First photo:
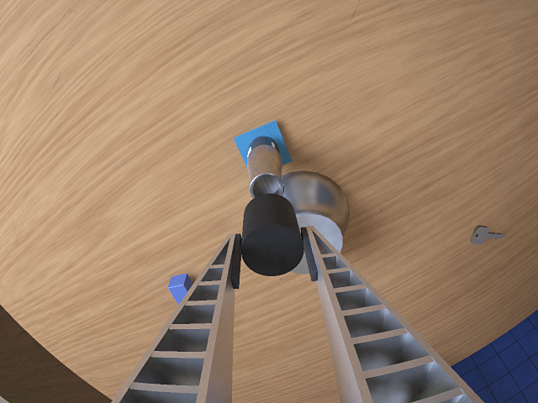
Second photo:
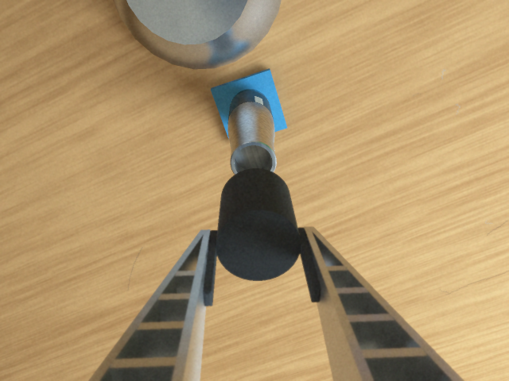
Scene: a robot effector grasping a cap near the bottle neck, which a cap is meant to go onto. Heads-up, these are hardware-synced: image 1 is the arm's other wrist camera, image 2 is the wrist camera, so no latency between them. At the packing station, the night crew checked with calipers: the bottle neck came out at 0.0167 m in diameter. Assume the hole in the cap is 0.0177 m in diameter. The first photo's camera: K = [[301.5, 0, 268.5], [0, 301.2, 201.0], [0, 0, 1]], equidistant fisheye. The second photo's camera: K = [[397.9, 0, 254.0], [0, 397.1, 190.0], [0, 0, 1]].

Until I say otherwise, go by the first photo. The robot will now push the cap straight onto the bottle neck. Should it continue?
Yes. It's lined up and straight, so slide it straight on.
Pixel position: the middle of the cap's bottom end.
[269, 216]
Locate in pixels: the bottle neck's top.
[266, 189]
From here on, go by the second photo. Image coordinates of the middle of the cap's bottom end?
[255, 199]
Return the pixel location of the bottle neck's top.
[253, 163]
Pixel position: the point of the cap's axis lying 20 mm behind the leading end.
[257, 236]
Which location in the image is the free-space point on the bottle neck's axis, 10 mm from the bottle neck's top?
[254, 174]
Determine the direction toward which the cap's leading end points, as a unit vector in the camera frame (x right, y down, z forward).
[-0.03, -0.45, 0.89]
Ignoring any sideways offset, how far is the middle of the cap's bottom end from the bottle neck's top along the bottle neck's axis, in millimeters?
28.0 mm
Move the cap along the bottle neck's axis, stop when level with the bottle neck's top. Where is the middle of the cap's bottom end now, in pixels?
[253, 163]
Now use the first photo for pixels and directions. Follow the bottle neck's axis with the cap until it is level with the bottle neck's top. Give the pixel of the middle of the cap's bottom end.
[267, 189]
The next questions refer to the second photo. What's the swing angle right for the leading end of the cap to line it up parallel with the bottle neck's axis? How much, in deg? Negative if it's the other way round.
0
